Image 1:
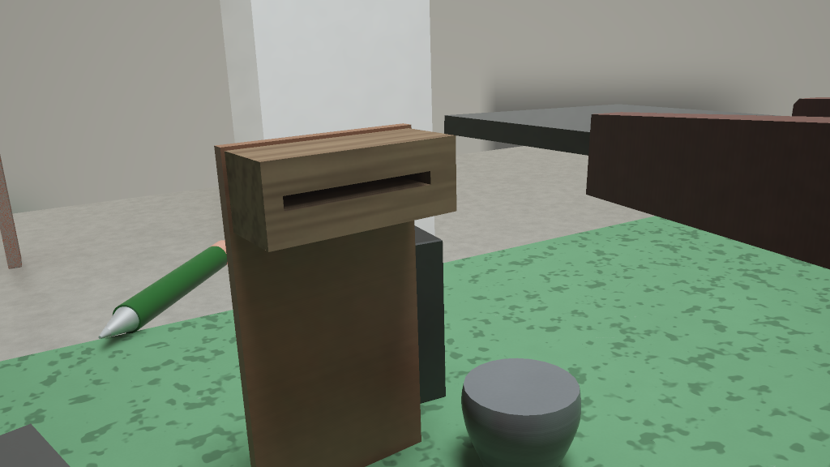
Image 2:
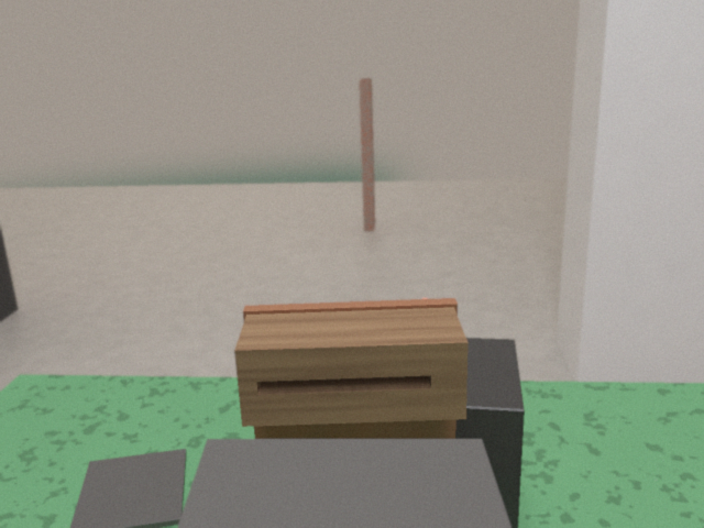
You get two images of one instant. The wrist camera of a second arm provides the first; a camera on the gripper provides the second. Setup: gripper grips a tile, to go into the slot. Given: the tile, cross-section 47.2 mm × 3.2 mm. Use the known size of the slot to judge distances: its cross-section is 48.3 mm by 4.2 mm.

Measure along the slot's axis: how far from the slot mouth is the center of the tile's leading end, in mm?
66.6 mm

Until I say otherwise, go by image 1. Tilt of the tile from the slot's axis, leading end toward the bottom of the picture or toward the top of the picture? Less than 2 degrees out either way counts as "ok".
ok

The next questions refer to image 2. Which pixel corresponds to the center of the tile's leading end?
[344, 446]

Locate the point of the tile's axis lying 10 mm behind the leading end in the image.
[344, 482]

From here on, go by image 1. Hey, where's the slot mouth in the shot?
[362, 190]

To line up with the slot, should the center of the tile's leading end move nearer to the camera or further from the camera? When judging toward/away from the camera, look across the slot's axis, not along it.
Further

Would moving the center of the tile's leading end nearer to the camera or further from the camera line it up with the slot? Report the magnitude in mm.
Further, 6.1 mm

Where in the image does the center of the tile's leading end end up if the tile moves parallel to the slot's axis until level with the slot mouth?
[360, 99]

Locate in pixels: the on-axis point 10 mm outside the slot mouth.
[381, 195]

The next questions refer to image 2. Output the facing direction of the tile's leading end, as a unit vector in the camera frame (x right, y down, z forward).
[0.00, -0.33, 0.95]

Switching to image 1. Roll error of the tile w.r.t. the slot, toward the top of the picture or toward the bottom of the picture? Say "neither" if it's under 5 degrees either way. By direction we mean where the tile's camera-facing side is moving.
neither

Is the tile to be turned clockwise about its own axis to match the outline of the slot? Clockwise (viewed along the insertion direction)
No

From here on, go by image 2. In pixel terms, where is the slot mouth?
[344, 385]

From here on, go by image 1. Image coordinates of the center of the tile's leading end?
[539, 117]

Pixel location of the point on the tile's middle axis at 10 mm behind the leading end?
[579, 121]

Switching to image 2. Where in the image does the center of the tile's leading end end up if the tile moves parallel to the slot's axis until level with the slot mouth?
[344, 301]

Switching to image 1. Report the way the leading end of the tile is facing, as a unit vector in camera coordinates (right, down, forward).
[-0.58, -0.21, 0.78]

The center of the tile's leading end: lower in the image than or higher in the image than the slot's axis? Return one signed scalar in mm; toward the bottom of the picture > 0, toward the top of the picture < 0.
-24.4

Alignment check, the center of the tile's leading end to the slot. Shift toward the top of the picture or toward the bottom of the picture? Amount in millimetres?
Down, 24.4 mm
